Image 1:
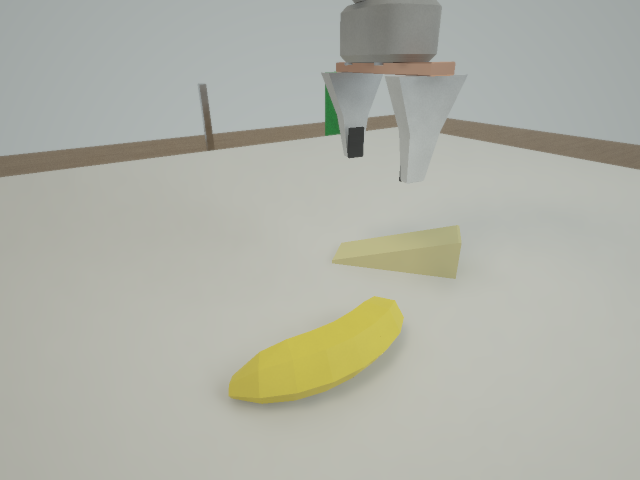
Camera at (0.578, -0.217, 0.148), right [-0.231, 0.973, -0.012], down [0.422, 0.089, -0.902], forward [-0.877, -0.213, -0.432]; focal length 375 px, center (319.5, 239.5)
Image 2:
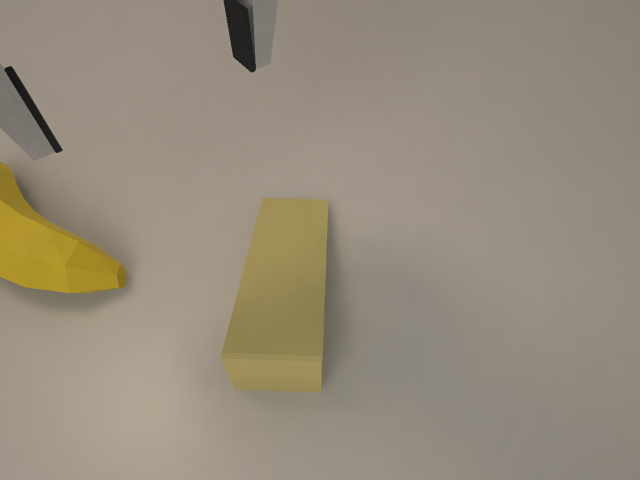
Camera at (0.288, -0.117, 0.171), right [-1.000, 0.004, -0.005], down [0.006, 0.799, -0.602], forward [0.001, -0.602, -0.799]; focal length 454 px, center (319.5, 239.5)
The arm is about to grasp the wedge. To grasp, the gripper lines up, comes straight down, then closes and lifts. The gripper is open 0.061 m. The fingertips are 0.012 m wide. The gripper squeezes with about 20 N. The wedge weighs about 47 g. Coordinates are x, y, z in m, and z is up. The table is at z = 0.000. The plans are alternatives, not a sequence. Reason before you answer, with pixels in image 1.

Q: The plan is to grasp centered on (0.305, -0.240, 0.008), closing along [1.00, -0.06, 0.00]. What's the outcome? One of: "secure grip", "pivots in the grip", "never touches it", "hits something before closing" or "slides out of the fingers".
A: Open fingertips: (364, 270) and (376, 236)
Their height above the table: 0.008 m
Way in: clear.
The fingers overlap it by 0.005 m from their tips.
Width at the pads: 0.033 m
Once gripped, the pads press on it head-on.
Weight: about 47 g
Center of mass: (410, 251), 0.031 m horizontally from the middle of where it's gripped
The pads can hold that.
Answer: secure grip

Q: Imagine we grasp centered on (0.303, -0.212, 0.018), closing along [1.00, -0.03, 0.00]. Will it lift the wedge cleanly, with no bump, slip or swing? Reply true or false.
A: Open fingertips: (405, 260) and (409, 227)
Their height above the table: 0.018 m
Way in: clear.
The fingers overlap it by 0.003 m from their tips.
Width at the pads: 0.032 m
Once gripped, the pads press on it head-on.
Weight: about 47 g
Center of mass: (410, 251), 0.003 m horizontally from the middle of where it's gripped
The pads can hold that.
Answer: true
